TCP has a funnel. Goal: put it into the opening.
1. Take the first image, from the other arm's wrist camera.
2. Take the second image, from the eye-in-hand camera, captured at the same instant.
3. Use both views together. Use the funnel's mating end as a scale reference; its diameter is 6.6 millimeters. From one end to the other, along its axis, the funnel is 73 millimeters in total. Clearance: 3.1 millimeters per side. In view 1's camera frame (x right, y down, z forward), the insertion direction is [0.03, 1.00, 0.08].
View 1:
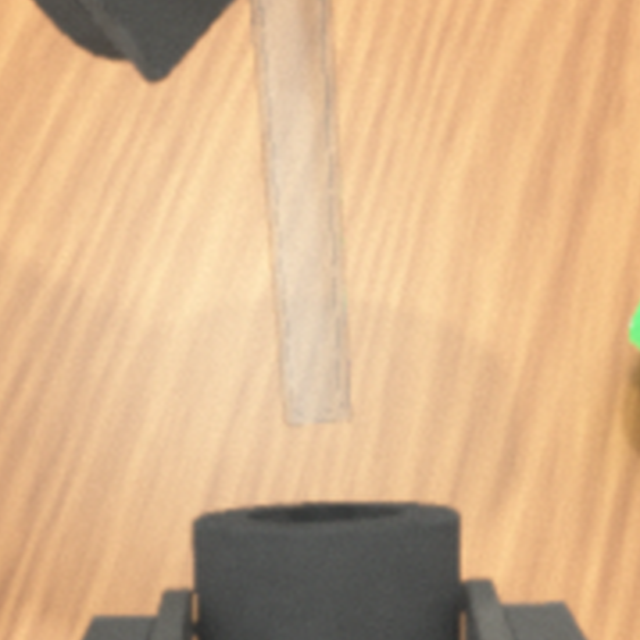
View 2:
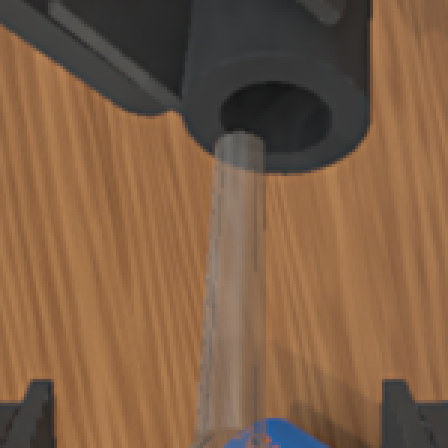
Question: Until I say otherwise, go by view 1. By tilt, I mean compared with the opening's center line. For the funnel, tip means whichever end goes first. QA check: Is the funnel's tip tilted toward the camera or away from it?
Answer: The tip is tilted 2° toward the camera.
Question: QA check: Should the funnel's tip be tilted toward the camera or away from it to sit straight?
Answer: The tip should be tilted 2° away from the camera.
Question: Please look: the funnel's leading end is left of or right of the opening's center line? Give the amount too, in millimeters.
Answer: 0 mm
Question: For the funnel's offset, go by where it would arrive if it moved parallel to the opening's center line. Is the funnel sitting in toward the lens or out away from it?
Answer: in
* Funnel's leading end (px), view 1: [317, 422]
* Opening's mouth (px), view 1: [325, 513]
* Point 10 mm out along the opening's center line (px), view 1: [321, 389]
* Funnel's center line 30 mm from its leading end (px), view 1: [293, 40]
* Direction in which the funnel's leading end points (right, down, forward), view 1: [0.06, 1.00, 0.05]
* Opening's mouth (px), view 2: [275, 118]
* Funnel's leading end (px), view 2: [240, 148]
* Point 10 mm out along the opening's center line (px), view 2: [271, 189]
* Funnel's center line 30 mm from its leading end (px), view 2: [232, 392]
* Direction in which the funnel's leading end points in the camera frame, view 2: [0.04, -0.84, 0.54]
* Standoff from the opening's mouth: 8 mm
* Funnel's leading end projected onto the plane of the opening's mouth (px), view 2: [244, 95]
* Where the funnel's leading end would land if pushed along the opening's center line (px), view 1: [320, 520]
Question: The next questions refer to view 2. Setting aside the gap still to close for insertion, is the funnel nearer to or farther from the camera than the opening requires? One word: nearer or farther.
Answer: nearer
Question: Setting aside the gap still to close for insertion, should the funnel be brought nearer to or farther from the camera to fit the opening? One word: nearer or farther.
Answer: farther
